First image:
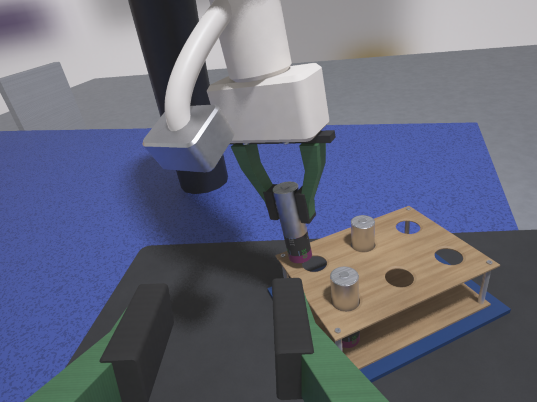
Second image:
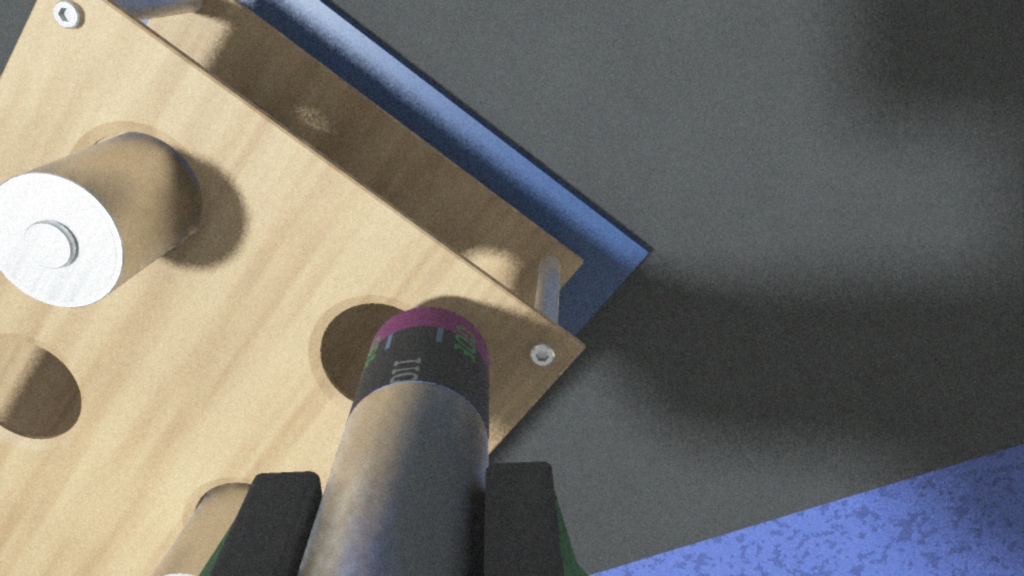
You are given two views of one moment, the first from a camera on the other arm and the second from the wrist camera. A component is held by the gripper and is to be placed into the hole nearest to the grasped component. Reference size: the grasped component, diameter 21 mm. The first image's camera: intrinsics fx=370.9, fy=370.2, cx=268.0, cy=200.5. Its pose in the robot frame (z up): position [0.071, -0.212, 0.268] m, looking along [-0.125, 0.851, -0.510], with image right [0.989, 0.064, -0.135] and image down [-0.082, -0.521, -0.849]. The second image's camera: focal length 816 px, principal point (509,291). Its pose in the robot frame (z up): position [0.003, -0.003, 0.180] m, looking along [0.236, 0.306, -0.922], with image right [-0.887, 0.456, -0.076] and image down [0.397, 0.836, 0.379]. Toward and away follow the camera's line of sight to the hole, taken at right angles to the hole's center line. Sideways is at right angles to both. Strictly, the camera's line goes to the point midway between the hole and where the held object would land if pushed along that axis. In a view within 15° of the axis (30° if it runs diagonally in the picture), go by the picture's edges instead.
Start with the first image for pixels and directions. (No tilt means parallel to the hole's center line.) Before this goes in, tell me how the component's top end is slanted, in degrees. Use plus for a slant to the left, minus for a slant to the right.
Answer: +5°

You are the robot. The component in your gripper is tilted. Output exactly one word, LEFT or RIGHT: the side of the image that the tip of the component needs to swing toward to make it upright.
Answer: LEFT

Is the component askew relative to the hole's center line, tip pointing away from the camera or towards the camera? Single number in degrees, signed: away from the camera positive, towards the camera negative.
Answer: -2

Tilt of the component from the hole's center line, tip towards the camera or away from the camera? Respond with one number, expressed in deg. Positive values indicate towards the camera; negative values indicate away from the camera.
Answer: 2

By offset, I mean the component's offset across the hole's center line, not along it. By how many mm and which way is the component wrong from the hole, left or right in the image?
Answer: 11.6 mm left

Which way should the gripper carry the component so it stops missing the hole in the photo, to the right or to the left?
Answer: It should carry it to the right.

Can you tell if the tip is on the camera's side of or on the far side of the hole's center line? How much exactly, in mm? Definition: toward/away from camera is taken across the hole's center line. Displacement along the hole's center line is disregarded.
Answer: Far side, 2.1 mm
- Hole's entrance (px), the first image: (314,262)
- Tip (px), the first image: (300,256)
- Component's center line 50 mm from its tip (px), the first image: (289,208)
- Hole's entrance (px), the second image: (377,360)
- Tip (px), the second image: (429,361)
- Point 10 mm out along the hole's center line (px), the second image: (364,386)
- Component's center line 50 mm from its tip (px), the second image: (398,554)
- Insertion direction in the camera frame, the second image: [0.08, -0.38, 0.92]
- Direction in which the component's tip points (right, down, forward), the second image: [-0.02, -0.38, 0.93]
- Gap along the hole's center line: 7.1 mm
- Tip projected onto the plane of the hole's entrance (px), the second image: (436,343)
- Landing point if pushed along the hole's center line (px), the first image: (301,262)
